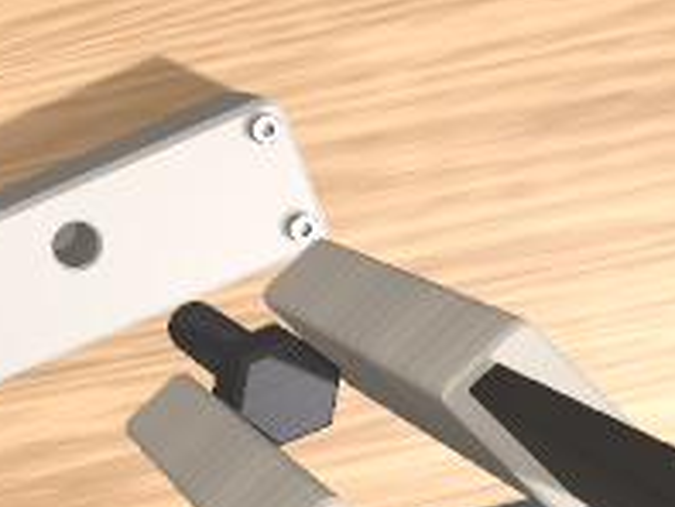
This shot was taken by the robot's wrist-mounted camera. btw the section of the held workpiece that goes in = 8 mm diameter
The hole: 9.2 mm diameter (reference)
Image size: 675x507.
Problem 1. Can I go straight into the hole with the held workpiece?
Yes. It's lined up and straight, so guide it straight in.
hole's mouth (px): [76, 245]
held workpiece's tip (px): [193, 326]
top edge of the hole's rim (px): [77, 222]
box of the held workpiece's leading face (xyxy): [167, 300, 219, 351]
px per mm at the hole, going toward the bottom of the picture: 5.0
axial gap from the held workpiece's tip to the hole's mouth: 61.6 mm
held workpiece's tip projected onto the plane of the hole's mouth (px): [76, 244]
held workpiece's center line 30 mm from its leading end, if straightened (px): [284, 389]
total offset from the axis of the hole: 0.1 mm
